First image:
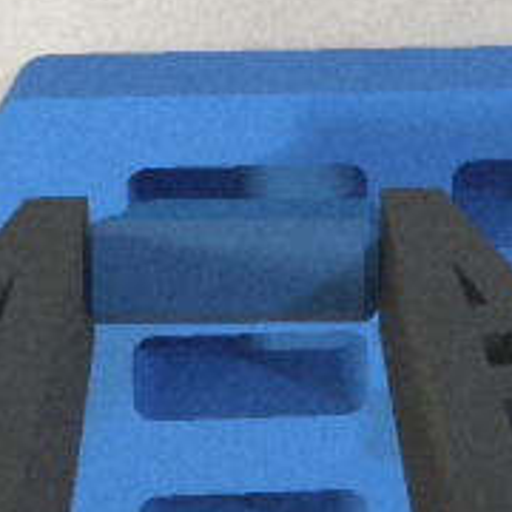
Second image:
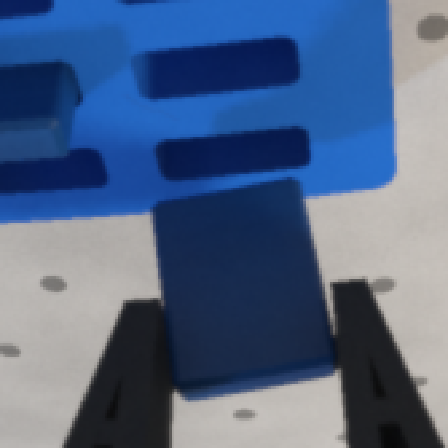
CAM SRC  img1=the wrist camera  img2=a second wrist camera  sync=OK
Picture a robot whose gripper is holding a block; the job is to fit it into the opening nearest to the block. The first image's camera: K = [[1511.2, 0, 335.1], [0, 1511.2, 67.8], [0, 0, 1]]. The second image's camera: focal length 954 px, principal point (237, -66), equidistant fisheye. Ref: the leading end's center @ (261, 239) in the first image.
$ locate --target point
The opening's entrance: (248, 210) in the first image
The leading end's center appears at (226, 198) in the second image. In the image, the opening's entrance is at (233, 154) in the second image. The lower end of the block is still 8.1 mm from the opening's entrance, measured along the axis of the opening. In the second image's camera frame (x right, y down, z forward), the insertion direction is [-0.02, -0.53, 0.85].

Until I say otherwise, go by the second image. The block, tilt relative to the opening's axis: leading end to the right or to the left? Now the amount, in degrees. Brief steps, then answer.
Leading end at (226, 198)
20 mm back along its center line: (250, 335)
If it were straight, that would be at (228, 319)
The difference has a component of 22.0 px to the right
At about 8.22 px/mm, that's 22.0 / 8.22 = 2.7 mm
Its tail end leans asin(2.7 / 20) = 8° that way, so its leading end points to the left
So: 8 deg left
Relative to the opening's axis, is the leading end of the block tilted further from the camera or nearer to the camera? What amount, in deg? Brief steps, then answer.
If it were straight, the block would be seen about 48° from end-on
It's seen about 62° from end-on
Its tail end leans 62 - 48 = 14° further from the camera, so its leading end points nearer to the camera
So: 14 deg nearer
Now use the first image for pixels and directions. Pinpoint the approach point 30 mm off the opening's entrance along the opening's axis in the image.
(254, 343)
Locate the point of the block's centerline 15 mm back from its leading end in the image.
(244, 256)
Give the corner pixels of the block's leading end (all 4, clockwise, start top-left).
(153, 210), (369, 209), (369, 269), (153, 270)
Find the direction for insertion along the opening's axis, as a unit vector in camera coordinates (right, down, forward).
[-0.07, -0.22, 0.97]
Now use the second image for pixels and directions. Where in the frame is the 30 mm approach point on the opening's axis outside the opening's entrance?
(236, 330)
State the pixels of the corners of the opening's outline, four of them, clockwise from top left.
(151, 141), (307, 124), (312, 166), (162, 182)
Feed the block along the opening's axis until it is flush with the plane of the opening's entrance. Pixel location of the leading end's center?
(226, 155)
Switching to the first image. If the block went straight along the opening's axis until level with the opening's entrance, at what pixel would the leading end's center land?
(259, 209)
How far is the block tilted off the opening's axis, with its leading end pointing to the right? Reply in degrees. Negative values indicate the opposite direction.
5
